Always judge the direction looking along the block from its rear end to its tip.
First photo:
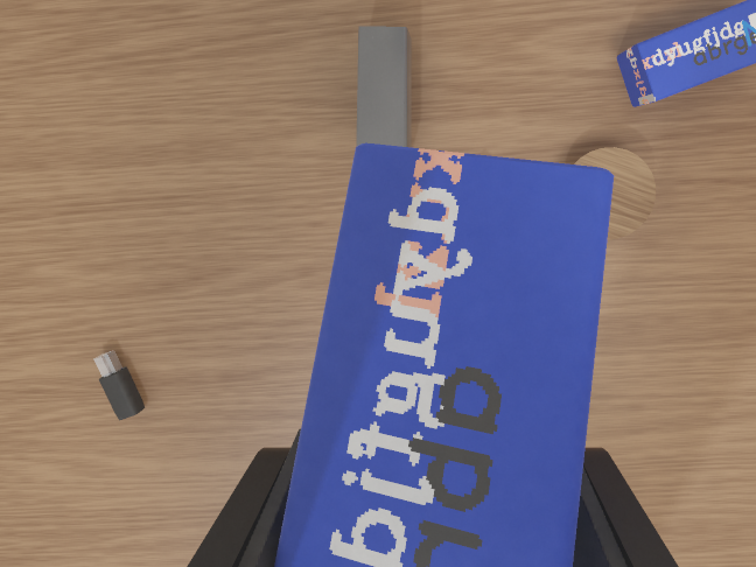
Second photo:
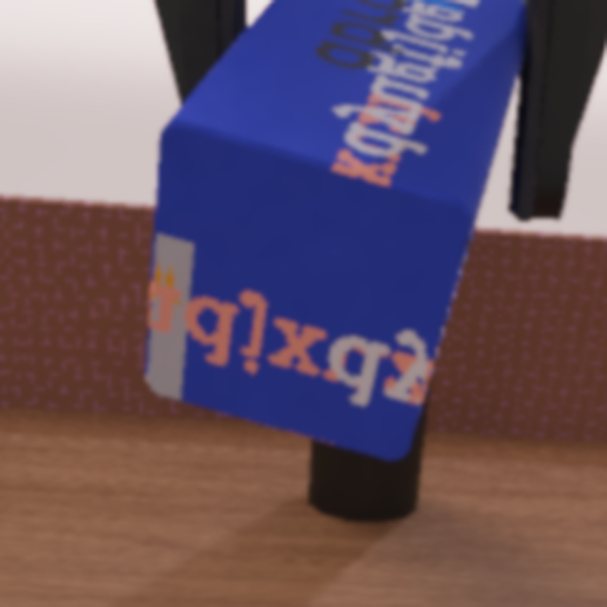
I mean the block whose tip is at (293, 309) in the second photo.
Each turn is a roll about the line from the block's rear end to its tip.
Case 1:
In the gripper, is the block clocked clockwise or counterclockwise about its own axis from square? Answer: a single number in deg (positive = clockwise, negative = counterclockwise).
-10
